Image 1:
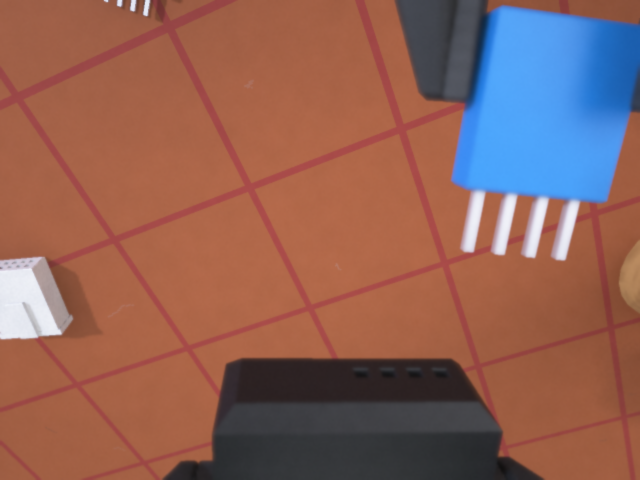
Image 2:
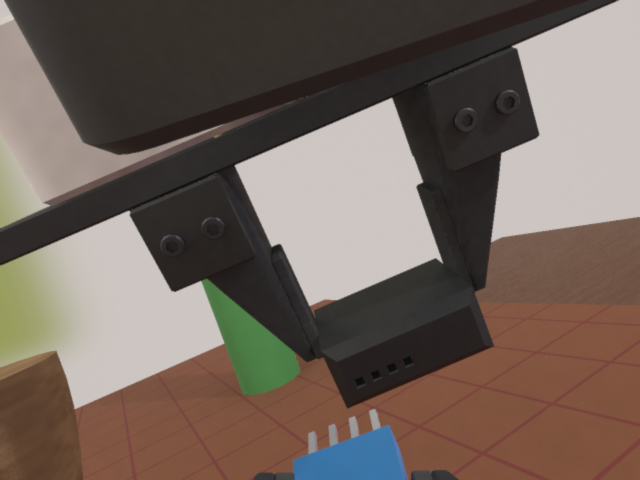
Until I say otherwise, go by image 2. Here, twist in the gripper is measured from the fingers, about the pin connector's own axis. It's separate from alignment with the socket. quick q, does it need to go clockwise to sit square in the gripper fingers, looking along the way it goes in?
yes

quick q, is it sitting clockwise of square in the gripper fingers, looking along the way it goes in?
no

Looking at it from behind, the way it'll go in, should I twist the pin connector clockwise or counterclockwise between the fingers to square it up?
clockwise

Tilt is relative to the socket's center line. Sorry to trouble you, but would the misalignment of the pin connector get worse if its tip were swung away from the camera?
No

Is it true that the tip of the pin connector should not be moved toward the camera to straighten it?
Yes

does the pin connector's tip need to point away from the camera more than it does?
yes

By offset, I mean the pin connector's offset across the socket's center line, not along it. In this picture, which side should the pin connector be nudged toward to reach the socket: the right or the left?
It should be nudged toward the right.

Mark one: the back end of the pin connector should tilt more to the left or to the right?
right

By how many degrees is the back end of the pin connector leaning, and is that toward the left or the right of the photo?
3°, toward the left.

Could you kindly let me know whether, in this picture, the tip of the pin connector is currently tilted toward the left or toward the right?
The tip is tilted toward the right.

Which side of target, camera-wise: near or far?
Near.
